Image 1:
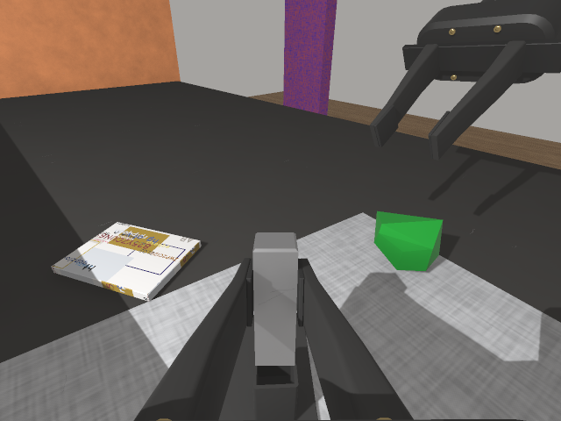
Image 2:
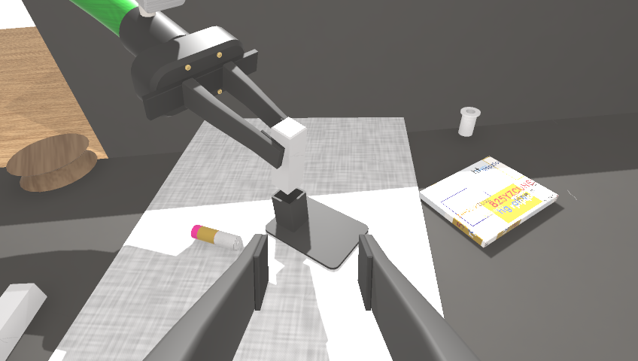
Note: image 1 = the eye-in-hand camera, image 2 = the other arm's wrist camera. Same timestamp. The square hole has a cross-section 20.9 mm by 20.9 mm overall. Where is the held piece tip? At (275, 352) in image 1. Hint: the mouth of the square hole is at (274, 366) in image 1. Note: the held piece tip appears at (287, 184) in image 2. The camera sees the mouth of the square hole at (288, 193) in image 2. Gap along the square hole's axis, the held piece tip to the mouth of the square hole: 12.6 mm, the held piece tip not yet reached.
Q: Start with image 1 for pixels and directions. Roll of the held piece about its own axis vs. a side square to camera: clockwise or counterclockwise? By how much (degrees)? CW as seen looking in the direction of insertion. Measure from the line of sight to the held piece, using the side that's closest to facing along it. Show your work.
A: Across its leading end, its midline runs from (258, 352) to (291, 352)
Square to the camera, that would run from (258, 352) to (291, 352)
So it's rolled about 0°
Answer: 0°
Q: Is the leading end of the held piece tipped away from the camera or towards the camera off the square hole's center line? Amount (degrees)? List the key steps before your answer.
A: Leading end at (275, 352)
50 mm back along its center line: (275, 273)
If it were straight, that would be at (275, 285)
The difference has a component of 13.6 px away from the camera
At about 1.43 px/mm, that's 13.6 / 1.43 = 9.5 mm
Its tail end leans asin(9.5 / 50) = 11° that way, so its leading end points towards the camera
Answer: towards, 11°
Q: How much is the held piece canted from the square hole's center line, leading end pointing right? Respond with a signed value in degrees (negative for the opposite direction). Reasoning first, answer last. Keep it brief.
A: Leading end at (275, 352)
50 mm back along its center line: (275, 273)
If it were straight, that would be at (275, 285)
The difference has a component of 0.0 px left
At about 2.05 px/mm, that's 0.0 / 2.05 = 0.0 mm
Its tail end leans asin(0.0 / 50) = 0° that way
Answer: 0
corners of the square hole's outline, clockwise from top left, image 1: (257, 350), (291, 349), (294, 383), (256, 385)
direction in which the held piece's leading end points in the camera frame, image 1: [-0.01, 0.94, 0.33]
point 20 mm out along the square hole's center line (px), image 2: (286, 177)
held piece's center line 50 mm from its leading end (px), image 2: (288, 144)
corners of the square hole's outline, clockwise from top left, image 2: (273, 195), (287, 184), (303, 191), (289, 204)
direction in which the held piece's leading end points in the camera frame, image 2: [-0.09, 0.68, 0.73]
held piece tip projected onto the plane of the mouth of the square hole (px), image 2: (288, 193)
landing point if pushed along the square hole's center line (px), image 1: (274, 366)
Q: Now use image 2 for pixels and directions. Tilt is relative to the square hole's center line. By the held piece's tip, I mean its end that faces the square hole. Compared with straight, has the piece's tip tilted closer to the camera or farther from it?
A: Farther from the camera.
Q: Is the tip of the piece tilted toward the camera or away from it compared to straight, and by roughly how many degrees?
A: Away from the camera, 8°
